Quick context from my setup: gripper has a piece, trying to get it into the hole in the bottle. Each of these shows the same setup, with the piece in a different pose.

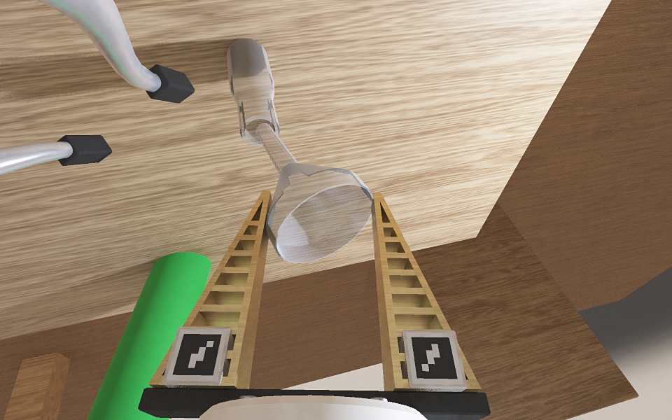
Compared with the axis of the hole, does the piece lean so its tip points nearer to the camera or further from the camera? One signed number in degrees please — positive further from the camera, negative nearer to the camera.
+0.6
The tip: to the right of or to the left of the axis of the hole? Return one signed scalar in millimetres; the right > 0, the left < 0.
+1.9
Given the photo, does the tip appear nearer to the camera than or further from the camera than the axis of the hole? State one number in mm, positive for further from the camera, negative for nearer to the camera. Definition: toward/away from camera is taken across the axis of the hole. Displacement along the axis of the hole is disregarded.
-3.1

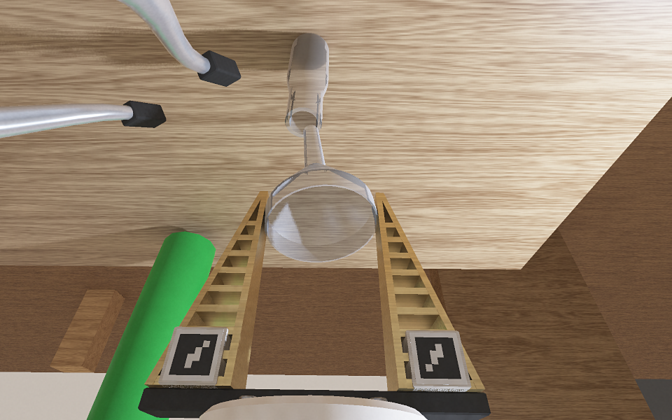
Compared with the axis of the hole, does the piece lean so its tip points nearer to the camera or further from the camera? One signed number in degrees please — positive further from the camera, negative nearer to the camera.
+7.4
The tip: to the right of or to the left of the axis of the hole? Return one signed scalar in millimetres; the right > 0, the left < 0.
+4.9
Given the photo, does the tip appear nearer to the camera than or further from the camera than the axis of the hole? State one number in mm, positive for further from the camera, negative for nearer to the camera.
-1.6
